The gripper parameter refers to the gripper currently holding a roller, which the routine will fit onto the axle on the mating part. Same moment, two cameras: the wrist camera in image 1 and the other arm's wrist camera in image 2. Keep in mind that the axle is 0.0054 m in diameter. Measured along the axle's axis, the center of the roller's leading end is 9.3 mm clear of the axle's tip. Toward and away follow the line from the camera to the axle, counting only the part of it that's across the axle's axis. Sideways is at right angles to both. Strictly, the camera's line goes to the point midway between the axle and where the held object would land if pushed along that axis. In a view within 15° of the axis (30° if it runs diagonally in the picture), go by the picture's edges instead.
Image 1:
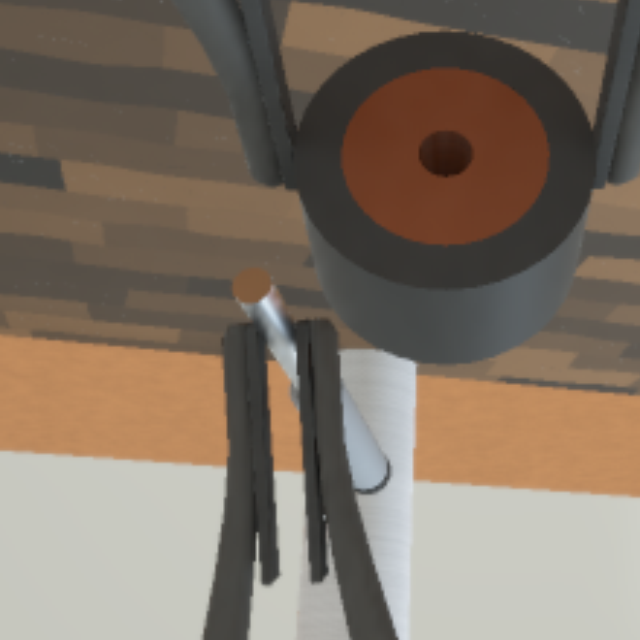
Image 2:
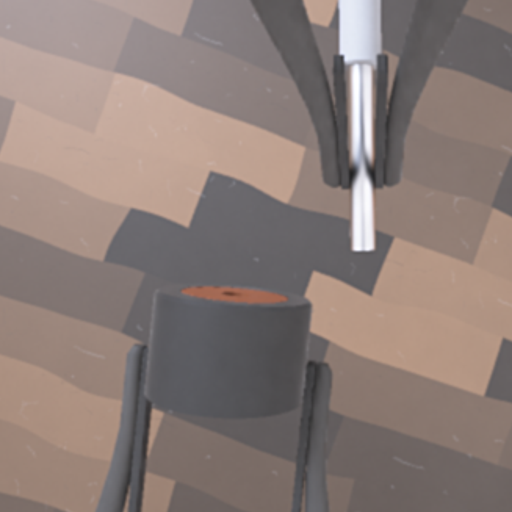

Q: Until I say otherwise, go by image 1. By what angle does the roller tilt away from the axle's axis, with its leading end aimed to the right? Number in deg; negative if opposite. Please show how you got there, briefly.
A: Leading end at [446, 244]
20 mm back along its center line: [445, 161]
If it were straight, that would be at [424, 162]
The difference has a component of 19.6 px to the right
At about 8.91 px/mm, that's 19.6 / 8.91 = 2.2 mm
Its rear end leans asin(2.2 / 20) = 6° that way, so its leading end points to the left
Answer: -6

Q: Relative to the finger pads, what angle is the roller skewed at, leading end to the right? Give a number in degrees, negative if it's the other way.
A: 0
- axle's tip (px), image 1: [251, 285]
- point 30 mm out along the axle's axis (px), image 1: [181, 172]
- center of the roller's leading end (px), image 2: [235, 294]
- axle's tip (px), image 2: [363, 249]
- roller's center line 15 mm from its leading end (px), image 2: [228, 363]
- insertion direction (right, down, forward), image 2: [-0.01, -1.00, -0.01]
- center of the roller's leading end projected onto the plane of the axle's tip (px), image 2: [235, 251]
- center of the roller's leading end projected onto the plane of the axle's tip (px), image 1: [454, 275]
